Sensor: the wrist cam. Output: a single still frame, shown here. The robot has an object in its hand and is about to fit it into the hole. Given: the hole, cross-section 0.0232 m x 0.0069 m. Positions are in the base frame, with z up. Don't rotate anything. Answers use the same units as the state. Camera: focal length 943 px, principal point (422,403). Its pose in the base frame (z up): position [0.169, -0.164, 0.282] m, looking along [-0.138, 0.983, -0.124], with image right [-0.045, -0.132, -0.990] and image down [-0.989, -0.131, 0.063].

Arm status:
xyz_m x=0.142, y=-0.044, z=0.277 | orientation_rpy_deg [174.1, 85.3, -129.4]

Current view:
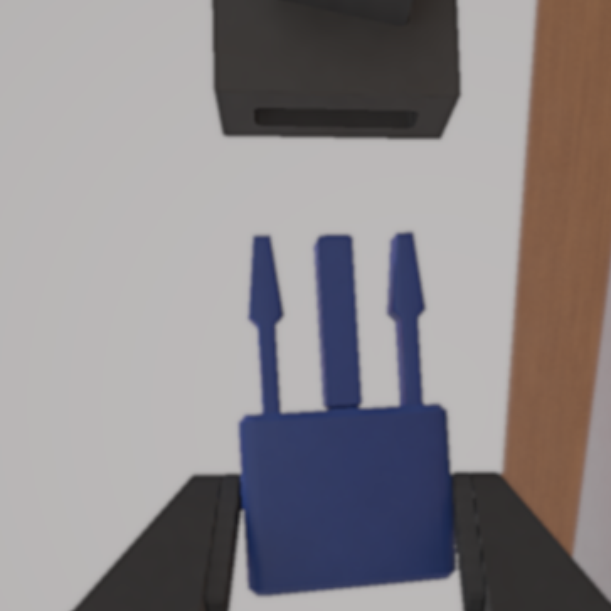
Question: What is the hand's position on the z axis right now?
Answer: 0.277 m

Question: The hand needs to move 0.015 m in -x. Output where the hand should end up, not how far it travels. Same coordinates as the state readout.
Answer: x=0.127, y=-0.044, z=0.277
